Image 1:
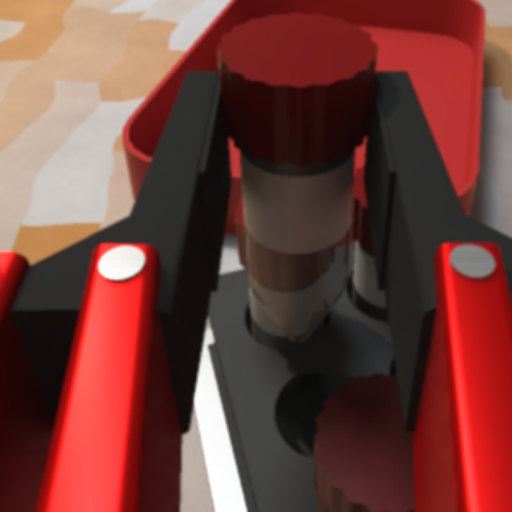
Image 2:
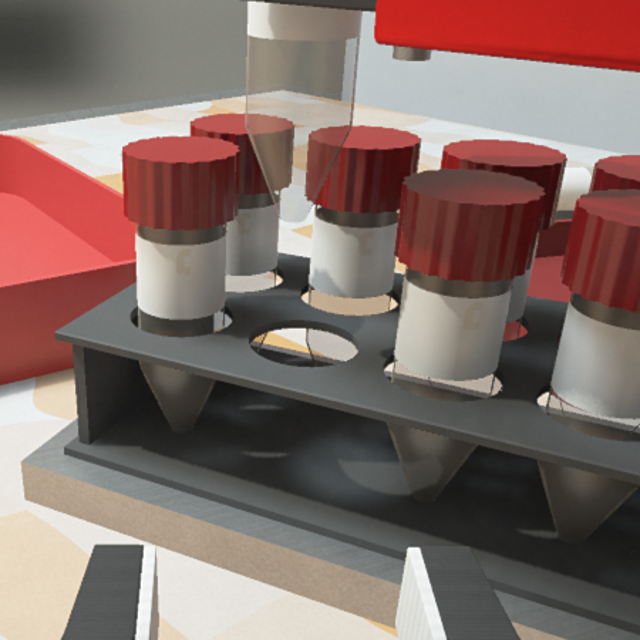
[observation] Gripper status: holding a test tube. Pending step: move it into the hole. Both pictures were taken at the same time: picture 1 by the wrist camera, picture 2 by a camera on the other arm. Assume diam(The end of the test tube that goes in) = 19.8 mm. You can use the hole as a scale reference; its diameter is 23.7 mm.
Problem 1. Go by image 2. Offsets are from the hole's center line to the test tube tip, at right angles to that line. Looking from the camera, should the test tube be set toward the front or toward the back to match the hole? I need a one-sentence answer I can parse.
It should be set toward the back.
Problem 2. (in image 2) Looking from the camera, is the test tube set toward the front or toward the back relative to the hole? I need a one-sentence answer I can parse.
It is set toward the front.
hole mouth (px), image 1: x=323, y=411
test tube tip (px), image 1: x=298, y=333
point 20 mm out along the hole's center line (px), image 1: x=325, y=358
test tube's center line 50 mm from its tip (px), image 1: x=297, y=142
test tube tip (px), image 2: x=292, y=218
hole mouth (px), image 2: x=303, y=342
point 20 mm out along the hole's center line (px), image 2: x=309, y=253
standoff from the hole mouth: 29 mm
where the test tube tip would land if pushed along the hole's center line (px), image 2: x=285, y=350
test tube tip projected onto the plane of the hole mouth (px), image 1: x=298, y=411
